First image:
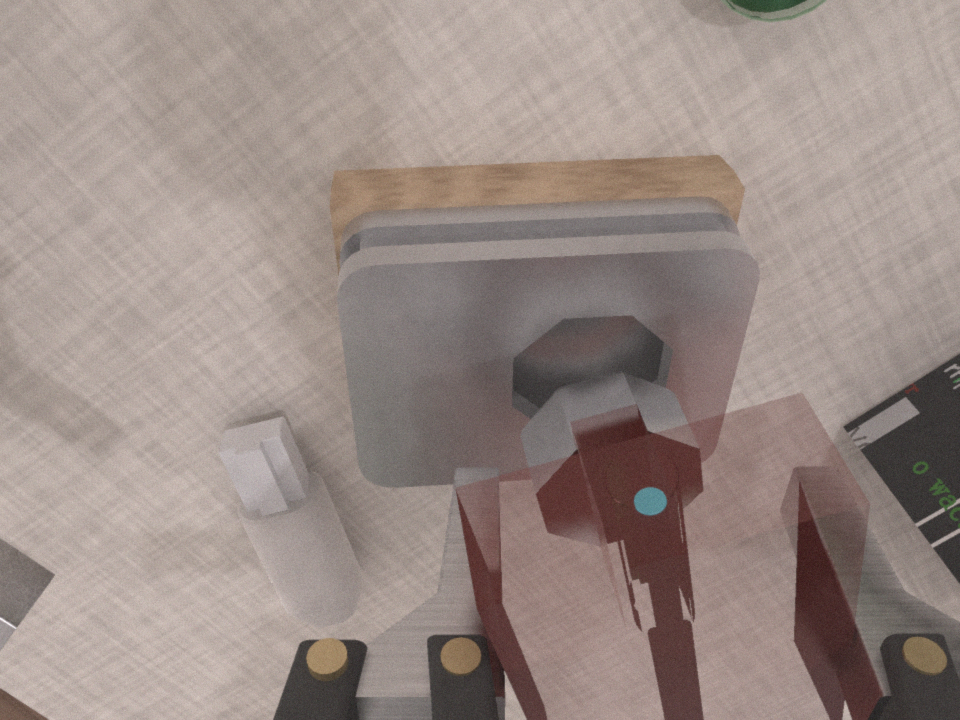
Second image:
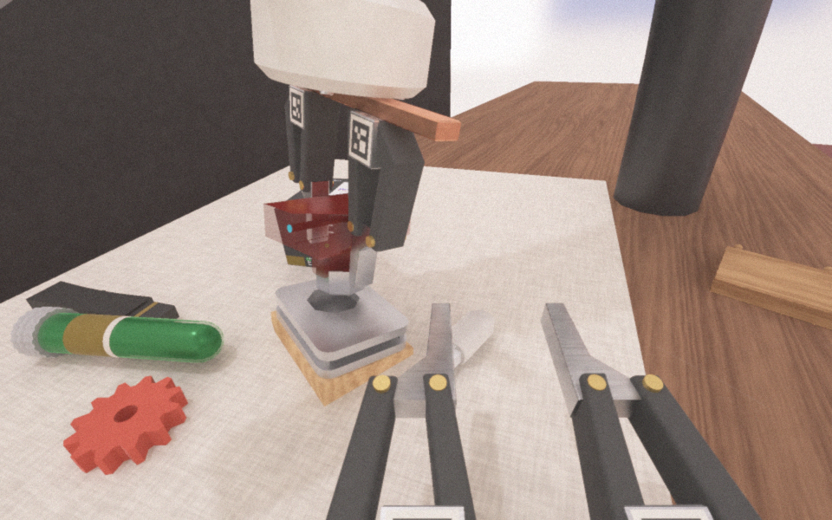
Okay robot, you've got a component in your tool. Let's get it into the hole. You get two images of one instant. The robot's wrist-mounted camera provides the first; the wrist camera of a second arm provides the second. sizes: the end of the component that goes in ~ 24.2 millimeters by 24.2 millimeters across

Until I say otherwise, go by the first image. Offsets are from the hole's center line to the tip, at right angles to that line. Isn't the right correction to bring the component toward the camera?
Yes
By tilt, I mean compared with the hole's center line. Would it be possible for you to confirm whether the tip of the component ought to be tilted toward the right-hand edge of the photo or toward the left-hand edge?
It ought to be tilted toward the right-hand edge.
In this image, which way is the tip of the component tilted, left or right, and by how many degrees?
Left, 4 degrees
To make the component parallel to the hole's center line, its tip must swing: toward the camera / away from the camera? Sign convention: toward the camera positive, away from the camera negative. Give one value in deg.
-2
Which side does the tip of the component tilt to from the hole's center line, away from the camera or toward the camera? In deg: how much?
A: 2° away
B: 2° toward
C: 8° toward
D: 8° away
B
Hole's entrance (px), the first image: [590, 378]
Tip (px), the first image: [599, 428]
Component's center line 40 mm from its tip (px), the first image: [681, 663]
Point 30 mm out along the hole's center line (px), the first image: [630, 529]
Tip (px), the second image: [341, 285]
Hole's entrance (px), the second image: [333, 298]
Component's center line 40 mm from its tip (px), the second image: [342, 210]
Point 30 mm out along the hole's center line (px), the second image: [334, 246]
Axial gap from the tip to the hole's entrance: 6.9 mm
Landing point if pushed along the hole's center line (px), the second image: [341, 296]
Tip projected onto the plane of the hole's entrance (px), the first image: [591, 398]
